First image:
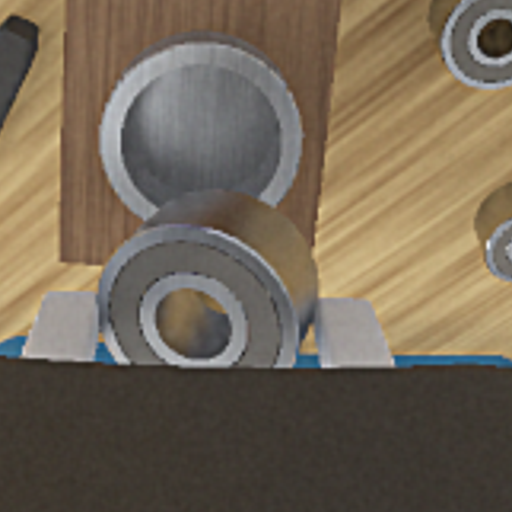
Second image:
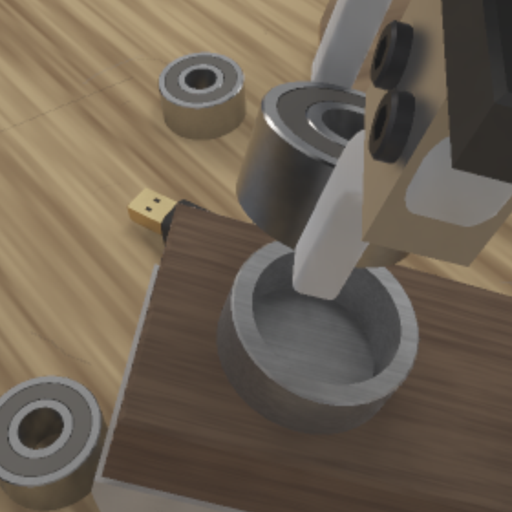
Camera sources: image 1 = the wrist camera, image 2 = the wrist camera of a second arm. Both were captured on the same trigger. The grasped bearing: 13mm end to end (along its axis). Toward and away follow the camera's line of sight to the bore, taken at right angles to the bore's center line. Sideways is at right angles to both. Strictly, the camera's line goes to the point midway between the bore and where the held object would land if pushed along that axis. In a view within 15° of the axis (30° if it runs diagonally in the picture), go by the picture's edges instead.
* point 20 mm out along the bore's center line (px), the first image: [200, 187]

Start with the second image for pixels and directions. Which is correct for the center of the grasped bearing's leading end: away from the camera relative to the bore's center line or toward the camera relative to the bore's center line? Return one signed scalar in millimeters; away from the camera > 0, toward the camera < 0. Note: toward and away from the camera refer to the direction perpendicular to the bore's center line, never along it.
-7
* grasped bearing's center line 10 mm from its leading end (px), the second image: [350, 145]

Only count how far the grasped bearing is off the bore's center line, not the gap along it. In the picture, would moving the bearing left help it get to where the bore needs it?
No

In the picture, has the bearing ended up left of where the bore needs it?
Yes
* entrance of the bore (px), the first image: [201, 144]
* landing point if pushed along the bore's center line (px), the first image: [220, 201]
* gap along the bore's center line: 29 mm
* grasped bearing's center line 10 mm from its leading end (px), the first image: [199, 314]
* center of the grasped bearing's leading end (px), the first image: [224, 280]
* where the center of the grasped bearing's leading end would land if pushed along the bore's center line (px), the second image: [270, 318]
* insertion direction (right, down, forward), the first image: [0.00, -0.22, 0.98]
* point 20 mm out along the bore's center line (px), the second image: [370, 243]
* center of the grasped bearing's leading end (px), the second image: [326, 209]

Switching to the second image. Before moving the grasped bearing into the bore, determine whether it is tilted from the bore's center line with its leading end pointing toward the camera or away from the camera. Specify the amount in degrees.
toward, 17 degrees

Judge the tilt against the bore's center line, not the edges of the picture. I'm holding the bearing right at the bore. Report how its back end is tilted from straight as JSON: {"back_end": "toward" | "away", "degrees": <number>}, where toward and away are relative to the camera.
{"back_end": "away", "degrees": 17}
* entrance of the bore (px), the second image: [327, 313]

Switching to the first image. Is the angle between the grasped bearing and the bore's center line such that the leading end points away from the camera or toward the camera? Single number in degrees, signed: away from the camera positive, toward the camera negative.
1

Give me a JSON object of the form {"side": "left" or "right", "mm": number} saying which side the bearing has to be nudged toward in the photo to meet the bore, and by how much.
{"side": "left", "mm": 3}
